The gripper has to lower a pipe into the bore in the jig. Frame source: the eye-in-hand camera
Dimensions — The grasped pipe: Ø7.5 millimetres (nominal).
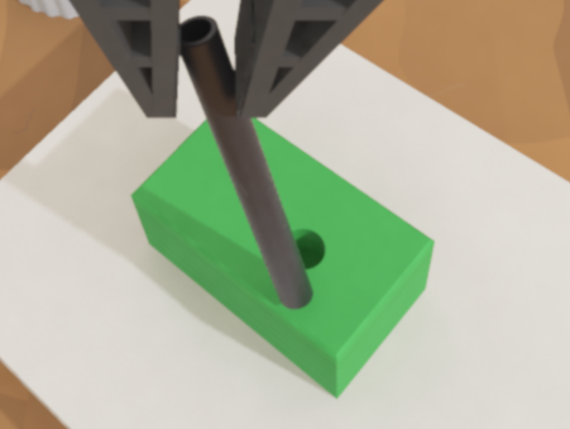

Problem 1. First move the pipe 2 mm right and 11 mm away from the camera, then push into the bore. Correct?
No. Swing the pipe's top 9 degrees right and 11 degrees towards the camera, pivoting on its bottom. Then make that move, and slide it straight in.
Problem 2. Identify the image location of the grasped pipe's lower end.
(295, 294)
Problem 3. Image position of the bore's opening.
(303, 249)
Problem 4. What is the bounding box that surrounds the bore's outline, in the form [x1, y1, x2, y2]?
[280, 228, 325, 269]
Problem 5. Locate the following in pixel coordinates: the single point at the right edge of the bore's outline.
(325, 247)
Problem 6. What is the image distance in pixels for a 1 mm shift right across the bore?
4.5
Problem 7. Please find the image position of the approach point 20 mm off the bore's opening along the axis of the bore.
(300, 208)
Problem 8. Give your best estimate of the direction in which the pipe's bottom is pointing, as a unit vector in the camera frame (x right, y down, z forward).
[0.30, 0.69, 0.66]
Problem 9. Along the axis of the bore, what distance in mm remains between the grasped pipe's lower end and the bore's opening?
2 mm
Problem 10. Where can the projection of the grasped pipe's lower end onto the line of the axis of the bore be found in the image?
(302, 244)
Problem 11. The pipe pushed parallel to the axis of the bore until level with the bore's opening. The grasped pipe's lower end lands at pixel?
(296, 298)
